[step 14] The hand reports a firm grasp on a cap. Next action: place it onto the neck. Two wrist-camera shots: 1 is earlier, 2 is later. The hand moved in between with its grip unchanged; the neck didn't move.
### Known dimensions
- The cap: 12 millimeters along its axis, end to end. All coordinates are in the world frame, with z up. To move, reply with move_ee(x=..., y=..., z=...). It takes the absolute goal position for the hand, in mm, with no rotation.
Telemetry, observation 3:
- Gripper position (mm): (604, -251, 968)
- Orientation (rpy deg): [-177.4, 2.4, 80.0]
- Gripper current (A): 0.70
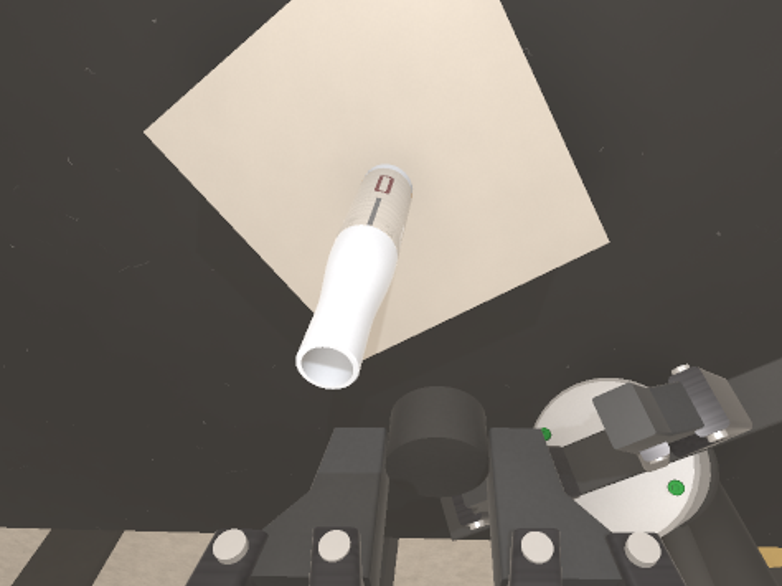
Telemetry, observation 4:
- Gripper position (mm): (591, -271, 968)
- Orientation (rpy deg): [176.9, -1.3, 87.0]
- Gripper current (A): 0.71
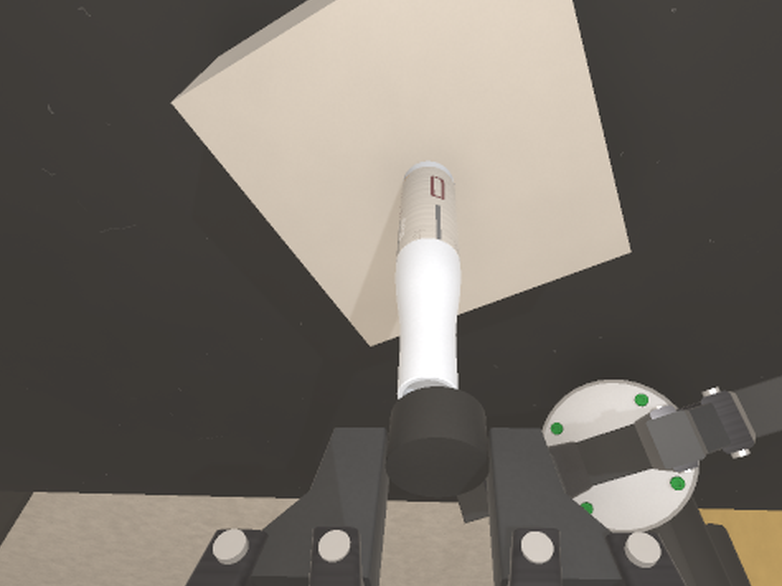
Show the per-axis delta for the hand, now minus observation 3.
(-13, -20, 0)

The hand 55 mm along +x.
move_ee(x=646, y=-271, z=968)

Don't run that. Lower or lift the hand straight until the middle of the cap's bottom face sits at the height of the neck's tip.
move_ee(x=591, y=-271, z=961)
